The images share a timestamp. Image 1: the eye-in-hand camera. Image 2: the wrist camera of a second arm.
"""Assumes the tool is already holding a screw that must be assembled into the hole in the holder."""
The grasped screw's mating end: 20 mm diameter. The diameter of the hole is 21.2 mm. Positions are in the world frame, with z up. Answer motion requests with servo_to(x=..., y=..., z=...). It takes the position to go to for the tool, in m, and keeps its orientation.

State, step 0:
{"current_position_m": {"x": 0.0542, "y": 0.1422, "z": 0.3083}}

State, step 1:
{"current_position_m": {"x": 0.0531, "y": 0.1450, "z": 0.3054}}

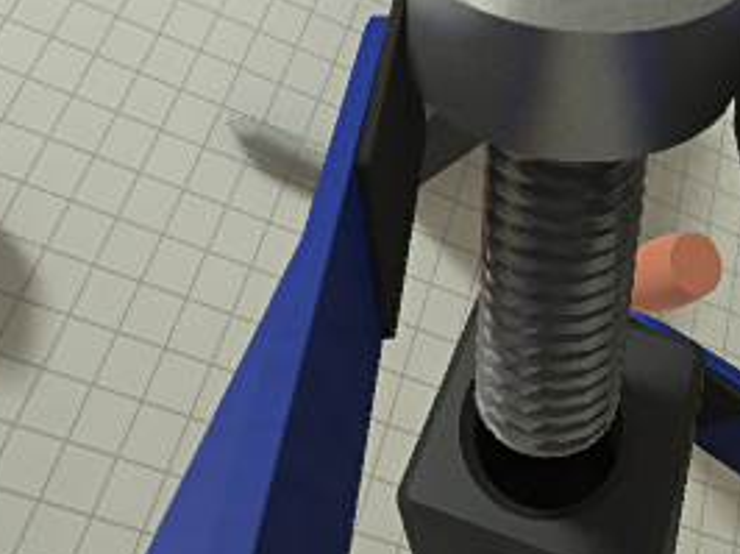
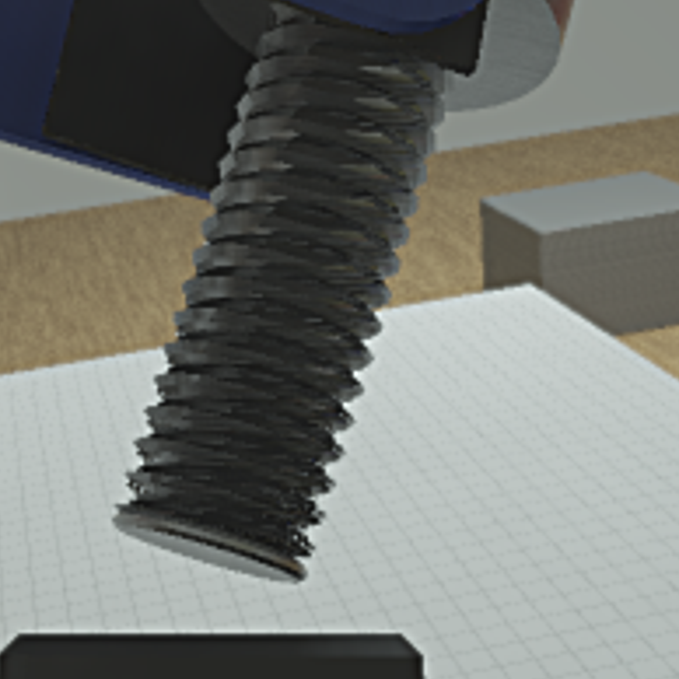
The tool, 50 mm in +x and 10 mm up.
servo_to(x=0.1031, y=0.1450, z=0.3154)
